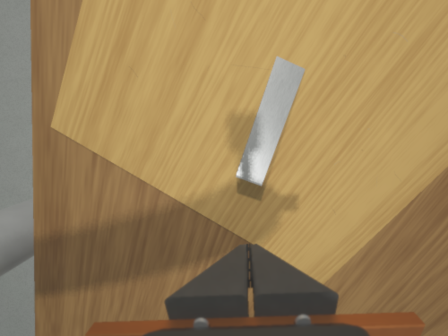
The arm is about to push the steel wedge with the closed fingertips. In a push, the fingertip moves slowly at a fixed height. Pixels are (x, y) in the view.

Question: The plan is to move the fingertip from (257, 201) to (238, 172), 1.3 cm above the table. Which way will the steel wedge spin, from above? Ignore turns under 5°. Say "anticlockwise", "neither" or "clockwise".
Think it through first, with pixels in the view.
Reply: In the view, it goes mostly up.
The center of mass is at (262, 140).
The push's line passes left of the center of mass.
Pushing up, left of the center of mass, turns it clockwise.
Answer: clockwise
